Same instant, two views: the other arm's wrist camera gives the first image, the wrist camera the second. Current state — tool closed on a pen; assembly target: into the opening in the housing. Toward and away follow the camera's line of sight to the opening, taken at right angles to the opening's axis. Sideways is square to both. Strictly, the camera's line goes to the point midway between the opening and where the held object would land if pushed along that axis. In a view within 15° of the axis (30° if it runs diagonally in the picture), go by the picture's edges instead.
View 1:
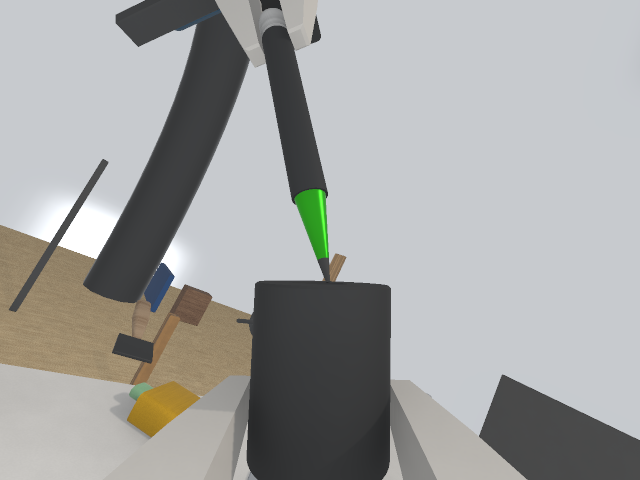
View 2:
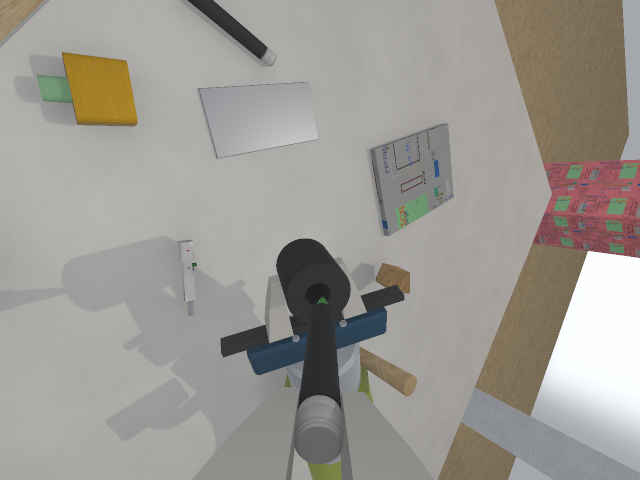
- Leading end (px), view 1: (328, 282)
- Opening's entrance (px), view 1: (319, 283)
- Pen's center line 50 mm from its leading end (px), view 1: (295, 130)
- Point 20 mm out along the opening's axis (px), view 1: (322, 209)
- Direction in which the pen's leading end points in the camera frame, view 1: [0.20, 0.92, -0.34]
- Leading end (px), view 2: (322, 296)
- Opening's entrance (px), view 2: (318, 295)
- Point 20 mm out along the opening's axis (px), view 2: (328, 315)
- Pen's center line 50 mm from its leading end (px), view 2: (321, 338)
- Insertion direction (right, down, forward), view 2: [-0.25, -0.32, 0.91]
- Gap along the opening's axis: 0 mm
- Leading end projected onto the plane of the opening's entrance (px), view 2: (322, 296)
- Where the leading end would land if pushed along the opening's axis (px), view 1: (328, 283)
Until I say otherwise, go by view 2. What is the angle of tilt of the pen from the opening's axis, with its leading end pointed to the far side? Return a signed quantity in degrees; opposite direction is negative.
17
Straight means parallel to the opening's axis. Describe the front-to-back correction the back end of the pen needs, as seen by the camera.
Leaning away from the camera
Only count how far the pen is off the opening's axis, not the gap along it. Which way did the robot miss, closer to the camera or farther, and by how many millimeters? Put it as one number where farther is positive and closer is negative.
+2 mm
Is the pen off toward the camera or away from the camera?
away from the camera
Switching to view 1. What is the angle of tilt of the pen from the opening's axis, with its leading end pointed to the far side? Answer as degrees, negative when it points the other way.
-15
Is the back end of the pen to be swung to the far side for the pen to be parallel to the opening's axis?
No
